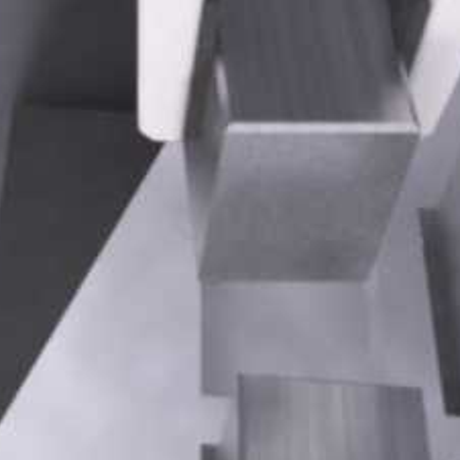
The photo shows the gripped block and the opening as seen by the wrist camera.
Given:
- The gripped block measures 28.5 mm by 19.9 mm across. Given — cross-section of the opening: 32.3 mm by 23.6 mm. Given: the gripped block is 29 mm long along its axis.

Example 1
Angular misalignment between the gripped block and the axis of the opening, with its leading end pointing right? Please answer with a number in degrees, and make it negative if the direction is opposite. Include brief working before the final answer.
Leading end at (266, 189)
20 mm back along its center line: (291, 80)
If it were straight, that would be at (291, 80)
The difference has a component of 0.0 px left
At about 9.02 px/mm, that's 0.0 / 9.02 = 0.0 mm
Its back end leans asin(0.0 / 20) = 0° that way
Final answer: 0
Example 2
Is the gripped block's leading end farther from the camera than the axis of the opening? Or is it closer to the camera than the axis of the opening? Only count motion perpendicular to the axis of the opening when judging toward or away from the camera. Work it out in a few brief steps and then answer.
Leading end at (266, 189), opening at (289, 294)
Gap along the axis ≈ 17.6 mm
Pushed straight in, it lands at (247, 269)
Its miss has a component of 13.3 px farther from the camera
Scale that way ≈ 6.13 px/mm
Offset = 13.3 / 6.13 = 2.2 mm
Final answer: farther
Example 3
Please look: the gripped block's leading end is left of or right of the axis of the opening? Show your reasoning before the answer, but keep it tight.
Leading end at (266, 189), opening at (289, 294)
Gap along the axis ≈ 17.6 mm
Pushed straight in, it lands at (247, 269)
Its miss has a component of 46.9 px left
Scale that way ≈ 7.65 px/mm
Offset = 46.9 / 7.65 = 6.1 mm
Final answer: left
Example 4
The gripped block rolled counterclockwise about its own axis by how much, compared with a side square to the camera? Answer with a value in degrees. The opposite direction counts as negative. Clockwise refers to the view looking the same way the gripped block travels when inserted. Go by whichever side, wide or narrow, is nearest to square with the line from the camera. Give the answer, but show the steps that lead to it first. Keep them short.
Across its leading end, its midline runs from (192, 189) to (341, 189)
Square to the camera, that would run from (193, 172) to (341, 206)
So it's rolled about 17° counterclockwise
Final answer: 17
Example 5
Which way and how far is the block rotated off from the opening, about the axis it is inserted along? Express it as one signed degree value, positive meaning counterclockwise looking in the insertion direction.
+5°
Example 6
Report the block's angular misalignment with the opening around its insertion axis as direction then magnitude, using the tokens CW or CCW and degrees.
CCW 5
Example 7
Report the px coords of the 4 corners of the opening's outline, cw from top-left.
(200, 191), (369, 204), (391, 411), (200, 395)
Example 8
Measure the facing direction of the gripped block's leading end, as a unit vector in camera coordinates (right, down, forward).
[0.00, 0.65, 0.76]
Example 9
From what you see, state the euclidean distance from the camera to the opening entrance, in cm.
17.8 cm
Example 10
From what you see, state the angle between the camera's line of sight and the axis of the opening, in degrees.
35°
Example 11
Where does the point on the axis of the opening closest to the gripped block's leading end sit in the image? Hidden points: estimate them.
(312, 215)
